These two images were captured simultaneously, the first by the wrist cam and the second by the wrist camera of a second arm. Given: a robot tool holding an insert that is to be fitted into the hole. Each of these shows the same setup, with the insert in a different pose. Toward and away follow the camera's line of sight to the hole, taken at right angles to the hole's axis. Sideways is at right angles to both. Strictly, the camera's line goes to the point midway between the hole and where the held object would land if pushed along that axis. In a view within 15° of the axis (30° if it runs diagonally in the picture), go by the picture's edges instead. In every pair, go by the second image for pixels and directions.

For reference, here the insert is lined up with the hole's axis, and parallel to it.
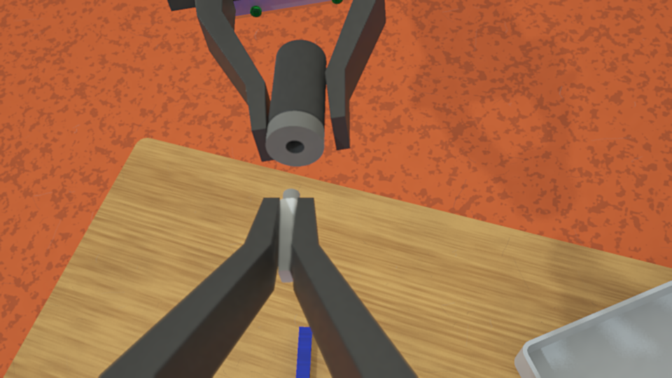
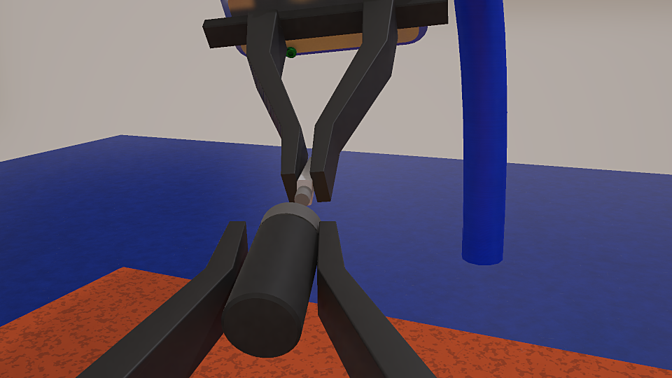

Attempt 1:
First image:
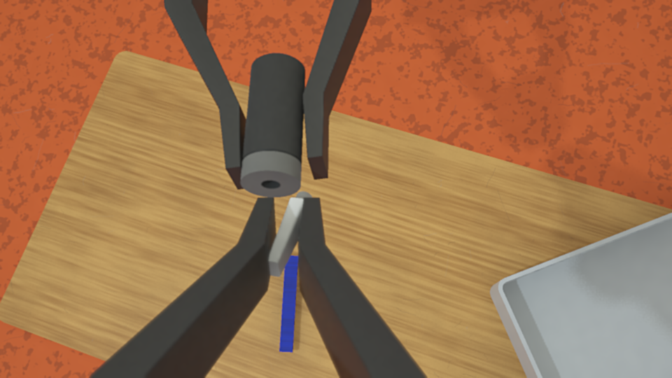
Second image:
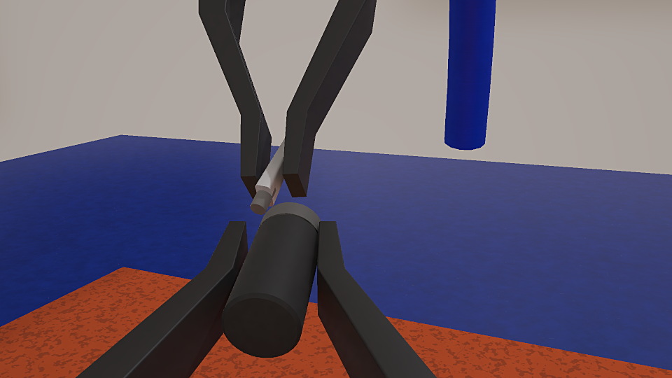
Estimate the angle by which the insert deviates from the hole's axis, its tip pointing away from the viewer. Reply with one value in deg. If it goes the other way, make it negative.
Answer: 25
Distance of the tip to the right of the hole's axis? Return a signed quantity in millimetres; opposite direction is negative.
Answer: -11
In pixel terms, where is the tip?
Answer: (257, 209)
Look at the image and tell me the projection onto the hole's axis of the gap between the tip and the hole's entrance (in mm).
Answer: 6

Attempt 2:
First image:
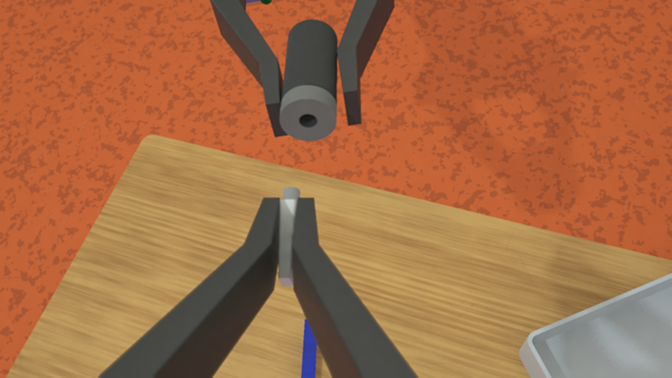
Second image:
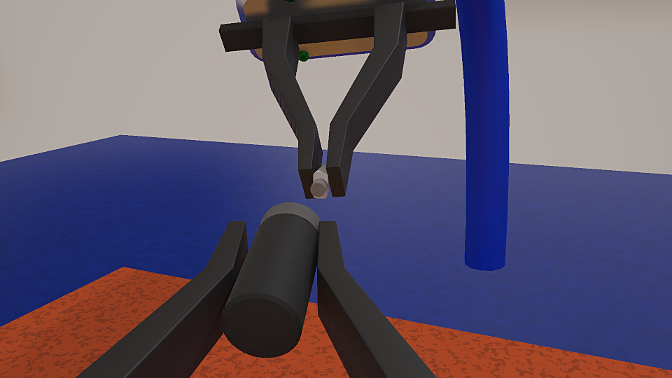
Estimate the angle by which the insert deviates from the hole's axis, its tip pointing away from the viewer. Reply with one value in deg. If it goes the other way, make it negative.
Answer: -9
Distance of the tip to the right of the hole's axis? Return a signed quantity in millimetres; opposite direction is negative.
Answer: 4
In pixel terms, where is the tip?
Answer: (317, 189)
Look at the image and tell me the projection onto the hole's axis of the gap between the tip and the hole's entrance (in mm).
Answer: 26

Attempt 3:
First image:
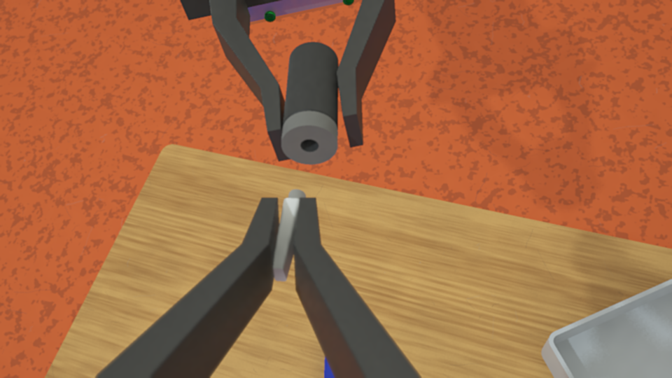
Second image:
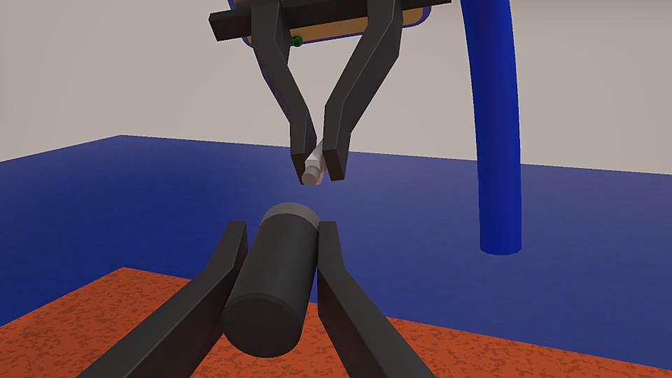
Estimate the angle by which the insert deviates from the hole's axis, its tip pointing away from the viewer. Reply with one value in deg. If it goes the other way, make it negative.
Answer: 5
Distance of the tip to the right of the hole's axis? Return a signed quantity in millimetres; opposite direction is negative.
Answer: 0
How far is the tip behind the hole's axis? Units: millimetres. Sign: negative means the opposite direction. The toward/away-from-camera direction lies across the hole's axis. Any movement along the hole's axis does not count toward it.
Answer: -5
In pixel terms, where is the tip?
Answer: (308, 179)
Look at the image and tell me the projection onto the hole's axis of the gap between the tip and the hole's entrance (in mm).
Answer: 22
